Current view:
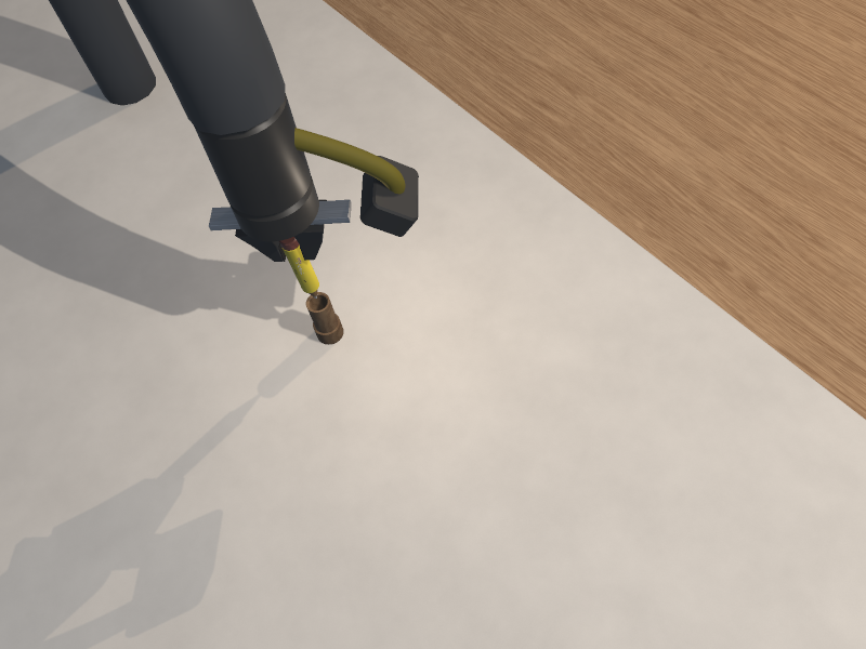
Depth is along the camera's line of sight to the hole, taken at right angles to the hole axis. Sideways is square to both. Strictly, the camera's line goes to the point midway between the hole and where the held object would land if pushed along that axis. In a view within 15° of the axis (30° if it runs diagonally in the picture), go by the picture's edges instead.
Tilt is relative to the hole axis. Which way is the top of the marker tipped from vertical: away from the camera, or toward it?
toward
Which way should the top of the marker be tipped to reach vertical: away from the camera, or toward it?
away
